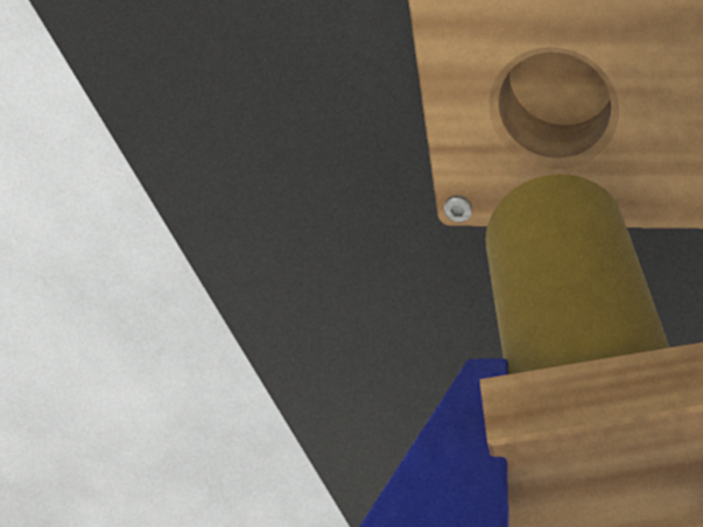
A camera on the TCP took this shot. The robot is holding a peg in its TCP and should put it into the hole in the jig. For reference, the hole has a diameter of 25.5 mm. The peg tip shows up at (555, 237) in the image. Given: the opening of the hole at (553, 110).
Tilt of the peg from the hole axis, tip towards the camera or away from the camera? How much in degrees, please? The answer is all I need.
away, 4°
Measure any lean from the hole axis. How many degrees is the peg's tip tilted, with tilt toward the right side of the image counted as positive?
-13°
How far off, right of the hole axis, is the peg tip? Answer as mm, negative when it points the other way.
6.0
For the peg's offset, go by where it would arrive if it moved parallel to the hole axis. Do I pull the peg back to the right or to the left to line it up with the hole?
left
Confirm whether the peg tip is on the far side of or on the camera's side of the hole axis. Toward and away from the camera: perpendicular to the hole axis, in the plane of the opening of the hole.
camera's side
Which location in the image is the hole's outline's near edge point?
(565, 57)
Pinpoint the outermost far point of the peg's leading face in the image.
(542, 295)
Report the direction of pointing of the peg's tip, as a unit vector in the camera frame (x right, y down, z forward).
[-0.12, -0.61, 0.79]
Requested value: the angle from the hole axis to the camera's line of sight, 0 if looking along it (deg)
26°
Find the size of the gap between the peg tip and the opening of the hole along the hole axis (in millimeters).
58.3 mm
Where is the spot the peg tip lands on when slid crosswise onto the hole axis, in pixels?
(517, 251)
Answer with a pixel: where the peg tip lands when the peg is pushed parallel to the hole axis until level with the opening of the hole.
(584, 97)
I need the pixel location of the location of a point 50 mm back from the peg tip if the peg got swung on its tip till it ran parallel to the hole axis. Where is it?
(517, 420)
